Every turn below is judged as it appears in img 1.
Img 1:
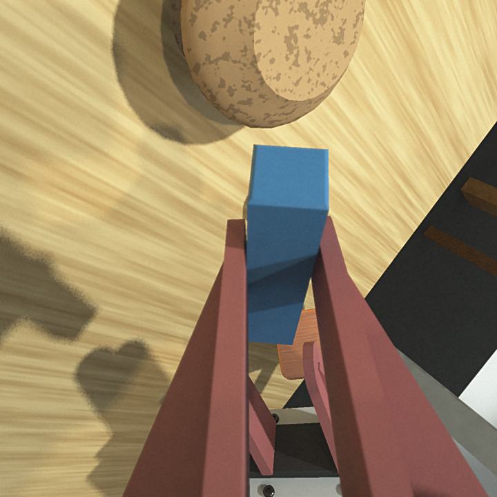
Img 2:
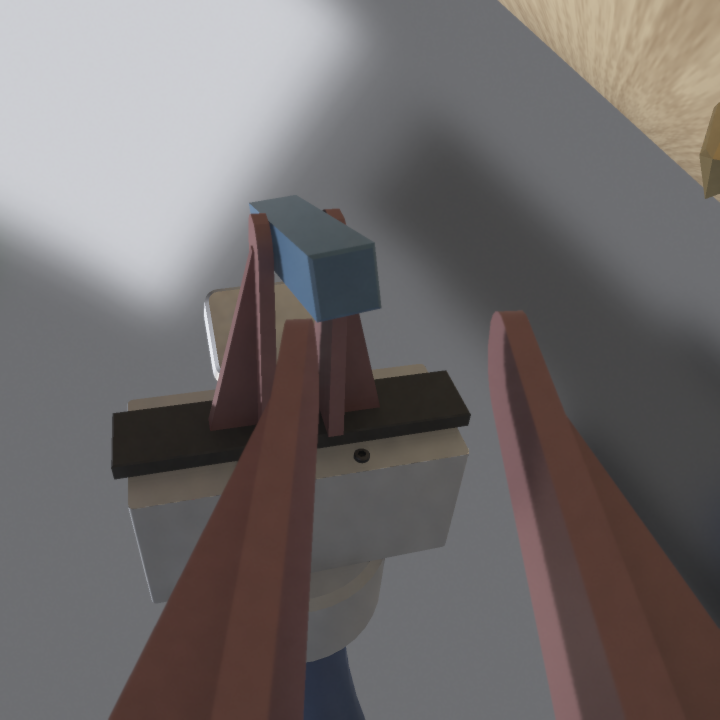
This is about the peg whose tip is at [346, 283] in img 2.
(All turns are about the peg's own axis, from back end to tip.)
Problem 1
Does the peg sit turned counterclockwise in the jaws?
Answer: No
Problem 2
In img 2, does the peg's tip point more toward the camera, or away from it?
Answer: Toward
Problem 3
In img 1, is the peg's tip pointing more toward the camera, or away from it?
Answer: Away
